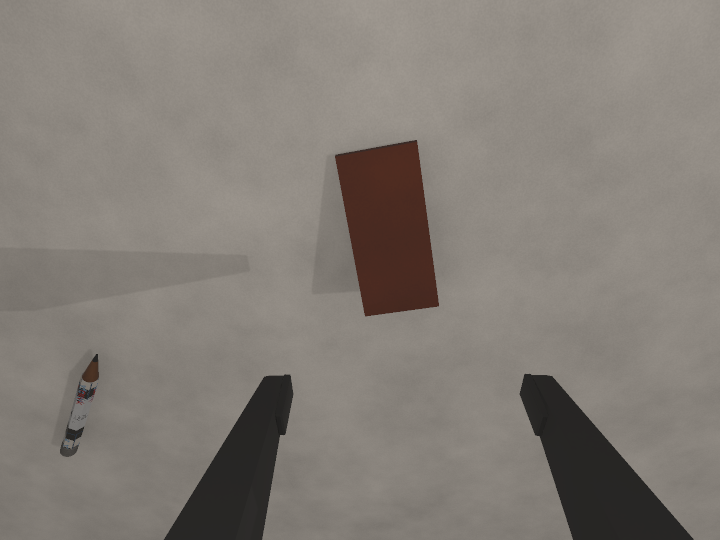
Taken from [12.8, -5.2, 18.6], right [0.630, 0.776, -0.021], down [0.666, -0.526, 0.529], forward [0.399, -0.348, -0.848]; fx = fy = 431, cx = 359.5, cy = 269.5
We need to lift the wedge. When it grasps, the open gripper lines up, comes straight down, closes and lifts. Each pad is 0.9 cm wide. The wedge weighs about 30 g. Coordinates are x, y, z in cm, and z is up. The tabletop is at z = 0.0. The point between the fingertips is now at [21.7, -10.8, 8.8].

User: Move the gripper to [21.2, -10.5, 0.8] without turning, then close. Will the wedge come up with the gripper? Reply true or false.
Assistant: true

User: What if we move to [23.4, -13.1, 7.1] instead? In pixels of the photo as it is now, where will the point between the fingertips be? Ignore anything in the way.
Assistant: [380, 401]

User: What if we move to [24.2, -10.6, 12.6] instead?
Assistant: [474, 538]

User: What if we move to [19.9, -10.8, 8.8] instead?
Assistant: [370, 350]

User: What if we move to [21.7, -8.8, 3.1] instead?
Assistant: [434, 259]

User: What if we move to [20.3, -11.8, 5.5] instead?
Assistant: [356, 308]

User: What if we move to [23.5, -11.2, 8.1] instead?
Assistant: [425, 402]

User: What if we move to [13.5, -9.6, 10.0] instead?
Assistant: [225, 184]

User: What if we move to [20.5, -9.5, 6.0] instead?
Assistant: [408, 290]
